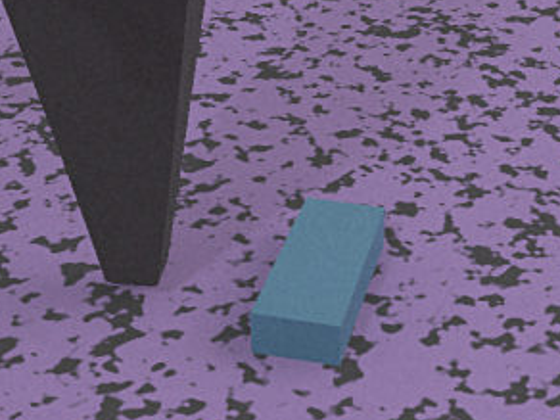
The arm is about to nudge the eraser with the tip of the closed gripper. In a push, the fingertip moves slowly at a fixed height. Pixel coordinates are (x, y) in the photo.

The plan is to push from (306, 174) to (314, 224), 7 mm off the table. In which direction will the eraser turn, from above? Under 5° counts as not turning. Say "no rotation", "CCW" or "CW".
no rotation

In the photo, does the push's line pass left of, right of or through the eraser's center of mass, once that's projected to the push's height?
Through it

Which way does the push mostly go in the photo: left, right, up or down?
down
